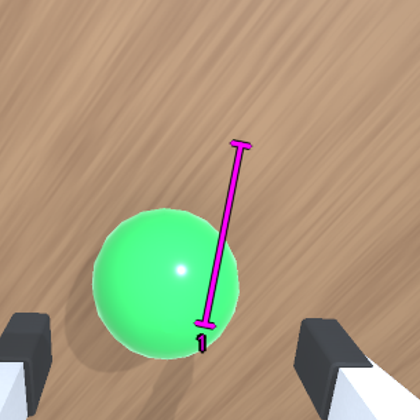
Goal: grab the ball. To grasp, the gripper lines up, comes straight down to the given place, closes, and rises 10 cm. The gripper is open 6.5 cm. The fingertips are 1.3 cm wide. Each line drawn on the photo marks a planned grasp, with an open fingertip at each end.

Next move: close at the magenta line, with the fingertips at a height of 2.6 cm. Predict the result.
A finger hits the ball on the way in.
